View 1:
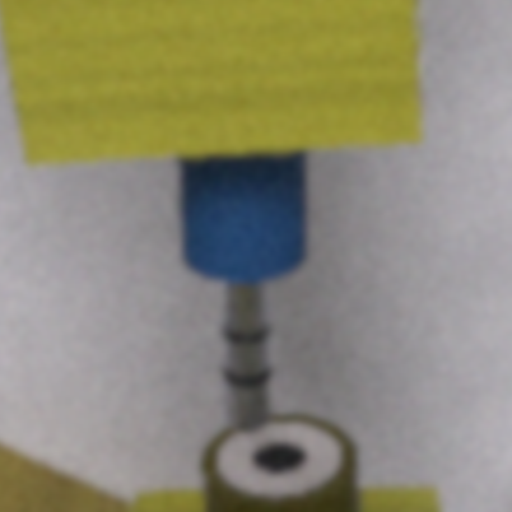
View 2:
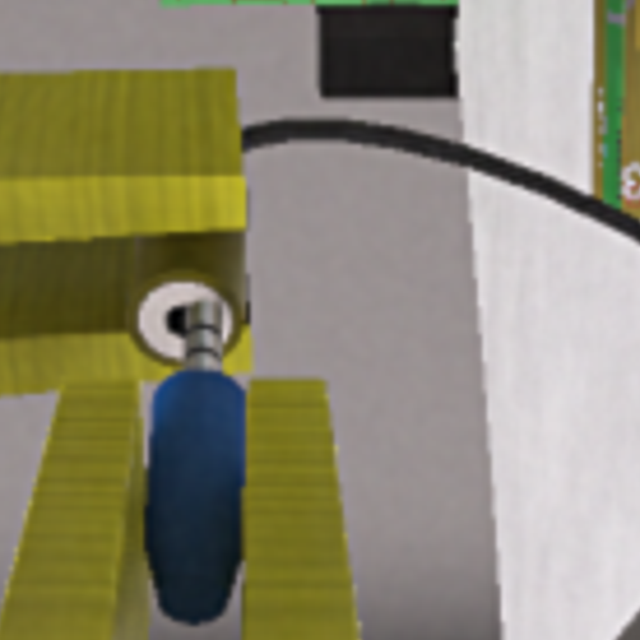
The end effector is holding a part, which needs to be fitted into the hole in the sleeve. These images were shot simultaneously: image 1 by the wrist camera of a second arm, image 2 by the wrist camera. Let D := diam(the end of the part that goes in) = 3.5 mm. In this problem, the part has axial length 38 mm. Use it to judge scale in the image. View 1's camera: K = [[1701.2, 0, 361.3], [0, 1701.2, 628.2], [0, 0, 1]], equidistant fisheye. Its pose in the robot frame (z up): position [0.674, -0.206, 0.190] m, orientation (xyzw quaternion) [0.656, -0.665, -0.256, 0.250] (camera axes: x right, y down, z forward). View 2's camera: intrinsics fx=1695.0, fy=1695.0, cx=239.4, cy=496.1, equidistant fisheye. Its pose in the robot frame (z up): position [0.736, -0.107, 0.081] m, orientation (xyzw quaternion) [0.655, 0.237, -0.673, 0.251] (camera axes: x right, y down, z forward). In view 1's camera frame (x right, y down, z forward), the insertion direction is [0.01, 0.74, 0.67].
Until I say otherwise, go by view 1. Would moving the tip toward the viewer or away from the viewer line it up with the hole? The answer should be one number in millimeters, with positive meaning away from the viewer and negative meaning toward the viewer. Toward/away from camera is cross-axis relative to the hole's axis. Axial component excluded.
-2

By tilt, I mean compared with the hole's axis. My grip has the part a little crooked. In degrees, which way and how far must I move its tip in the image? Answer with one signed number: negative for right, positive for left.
-2°

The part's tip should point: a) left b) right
b

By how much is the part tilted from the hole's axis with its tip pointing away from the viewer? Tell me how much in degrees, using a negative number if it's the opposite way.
0

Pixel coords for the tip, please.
(248, 423)

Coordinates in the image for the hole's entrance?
(279, 458)

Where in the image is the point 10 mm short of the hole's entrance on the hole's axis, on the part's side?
(272, 340)

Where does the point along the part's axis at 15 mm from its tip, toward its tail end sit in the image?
(244, 239)

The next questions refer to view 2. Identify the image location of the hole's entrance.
(184, 321)

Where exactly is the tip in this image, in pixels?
(204, 311)

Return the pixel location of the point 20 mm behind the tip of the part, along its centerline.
(198, 451)

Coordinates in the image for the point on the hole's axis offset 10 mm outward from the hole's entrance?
(180, 383)

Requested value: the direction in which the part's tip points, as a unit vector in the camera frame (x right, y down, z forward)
[0.01, -0.67, 0.74]

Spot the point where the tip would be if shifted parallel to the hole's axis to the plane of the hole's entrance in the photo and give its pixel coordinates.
(204, 301)

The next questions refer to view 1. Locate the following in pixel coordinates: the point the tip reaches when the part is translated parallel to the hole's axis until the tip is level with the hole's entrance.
(249, 442)

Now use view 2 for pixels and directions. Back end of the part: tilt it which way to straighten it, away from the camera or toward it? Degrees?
Toward the camera, 2°

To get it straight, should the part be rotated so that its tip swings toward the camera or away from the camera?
Away from the camera
